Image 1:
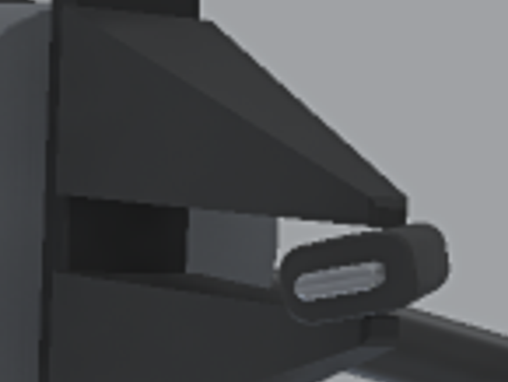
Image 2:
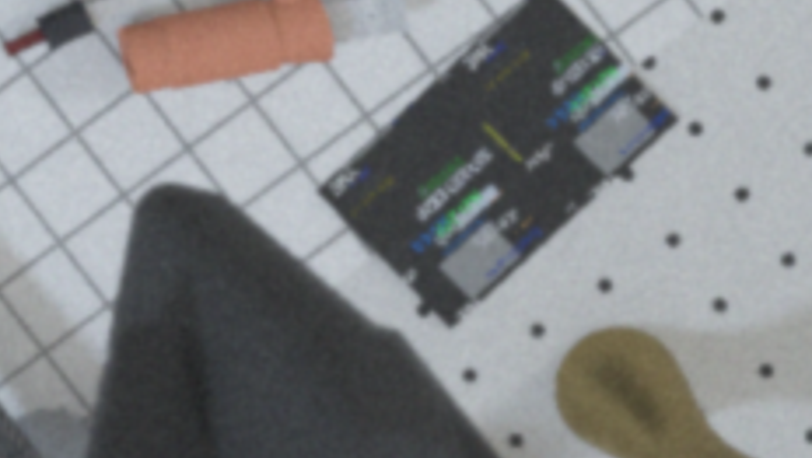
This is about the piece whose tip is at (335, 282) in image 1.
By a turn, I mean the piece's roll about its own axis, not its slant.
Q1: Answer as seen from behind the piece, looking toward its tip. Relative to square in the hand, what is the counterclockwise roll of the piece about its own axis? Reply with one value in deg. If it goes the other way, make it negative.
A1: -14

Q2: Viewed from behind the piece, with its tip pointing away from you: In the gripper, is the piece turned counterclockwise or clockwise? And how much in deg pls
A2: clockwise, 14°

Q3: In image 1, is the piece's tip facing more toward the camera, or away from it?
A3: toward

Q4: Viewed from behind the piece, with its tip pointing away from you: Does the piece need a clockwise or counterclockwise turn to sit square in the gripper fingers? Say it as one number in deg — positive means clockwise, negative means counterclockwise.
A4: -14

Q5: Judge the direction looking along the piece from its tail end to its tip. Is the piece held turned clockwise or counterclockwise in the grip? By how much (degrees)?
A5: clockwise, 14°
